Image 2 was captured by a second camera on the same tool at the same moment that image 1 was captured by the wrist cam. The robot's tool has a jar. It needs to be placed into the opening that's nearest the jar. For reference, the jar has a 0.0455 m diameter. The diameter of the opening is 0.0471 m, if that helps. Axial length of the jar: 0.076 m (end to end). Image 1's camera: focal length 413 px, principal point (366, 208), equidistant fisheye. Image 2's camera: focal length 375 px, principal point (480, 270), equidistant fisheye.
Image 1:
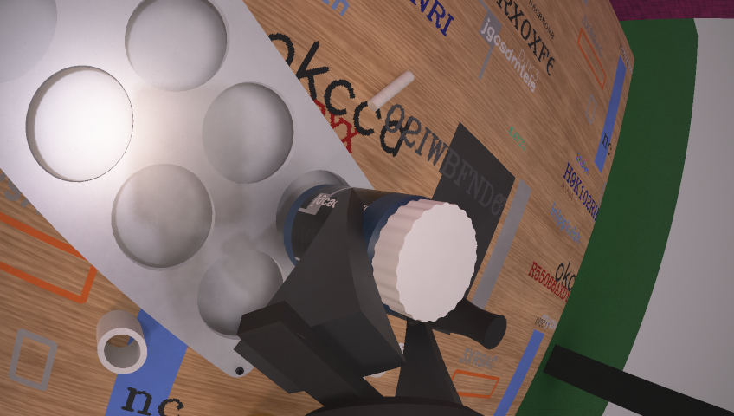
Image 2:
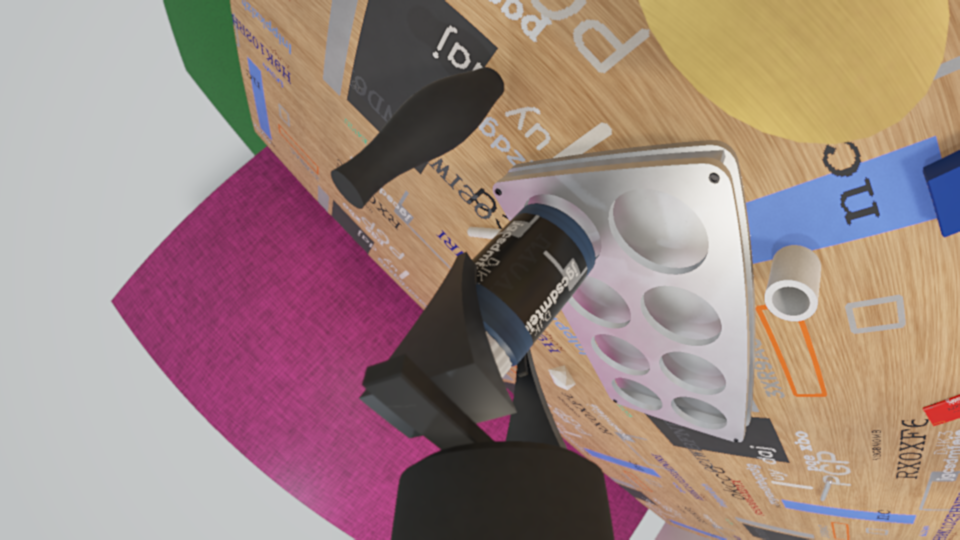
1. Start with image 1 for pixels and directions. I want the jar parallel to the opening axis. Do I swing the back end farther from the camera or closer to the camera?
closer

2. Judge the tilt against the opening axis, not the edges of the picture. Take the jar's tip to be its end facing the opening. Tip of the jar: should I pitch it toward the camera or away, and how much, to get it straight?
Away, 2°

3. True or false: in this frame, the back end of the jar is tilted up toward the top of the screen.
True
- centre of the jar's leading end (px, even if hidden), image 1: (322, 230)
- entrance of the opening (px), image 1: (318, 216)
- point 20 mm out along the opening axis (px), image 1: (339, 224)
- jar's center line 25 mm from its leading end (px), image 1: (353, 239)
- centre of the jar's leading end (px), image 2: (558, 237)
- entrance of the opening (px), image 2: (560, 231)
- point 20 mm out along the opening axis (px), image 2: (540, 257)
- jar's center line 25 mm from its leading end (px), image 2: (528, 272)
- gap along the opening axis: 8.0 mm
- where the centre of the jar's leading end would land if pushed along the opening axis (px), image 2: (566, 227)
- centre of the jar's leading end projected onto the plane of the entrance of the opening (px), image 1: (314, 226)

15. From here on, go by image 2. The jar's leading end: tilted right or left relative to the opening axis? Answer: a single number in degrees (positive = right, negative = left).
2
